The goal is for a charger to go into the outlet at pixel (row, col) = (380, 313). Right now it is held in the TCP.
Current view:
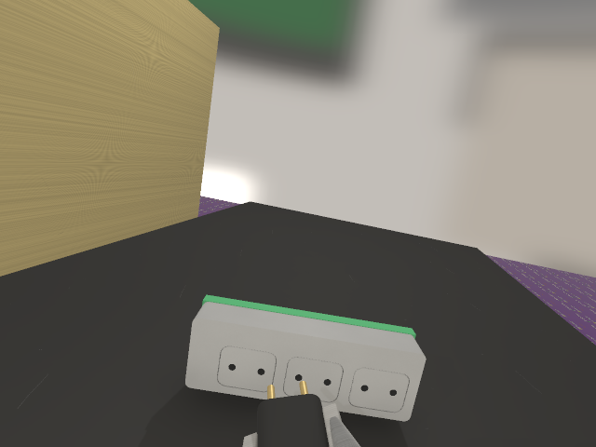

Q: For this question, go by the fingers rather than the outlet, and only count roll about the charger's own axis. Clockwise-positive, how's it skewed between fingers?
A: +15.8°
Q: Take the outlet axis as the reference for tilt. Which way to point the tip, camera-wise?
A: Away from the camera.
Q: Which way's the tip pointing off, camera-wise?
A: Toward the camera.
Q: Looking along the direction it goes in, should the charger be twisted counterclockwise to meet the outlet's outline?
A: No.
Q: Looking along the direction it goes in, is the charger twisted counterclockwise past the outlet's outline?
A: Yes.
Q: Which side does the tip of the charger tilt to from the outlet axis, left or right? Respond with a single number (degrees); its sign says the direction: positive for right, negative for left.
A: -7.0
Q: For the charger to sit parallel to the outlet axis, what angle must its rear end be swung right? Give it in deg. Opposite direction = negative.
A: -7.0
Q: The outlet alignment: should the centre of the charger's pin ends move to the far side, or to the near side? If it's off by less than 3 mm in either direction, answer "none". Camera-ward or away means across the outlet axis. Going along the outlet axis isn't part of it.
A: Far side
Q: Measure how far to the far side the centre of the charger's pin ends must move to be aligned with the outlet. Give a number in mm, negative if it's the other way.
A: 9.7
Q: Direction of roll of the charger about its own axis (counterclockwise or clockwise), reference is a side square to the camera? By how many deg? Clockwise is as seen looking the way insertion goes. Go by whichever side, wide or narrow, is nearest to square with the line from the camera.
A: Clockwise, 2.1 degrees
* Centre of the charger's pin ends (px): [286, 385]
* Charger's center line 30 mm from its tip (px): [291, 426]
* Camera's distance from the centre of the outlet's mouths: 25.1 cm
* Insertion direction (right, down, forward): [0.01, -0.20, 0.98]
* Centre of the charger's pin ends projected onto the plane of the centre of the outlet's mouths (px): [288, 366]
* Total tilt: 7.8 degrees
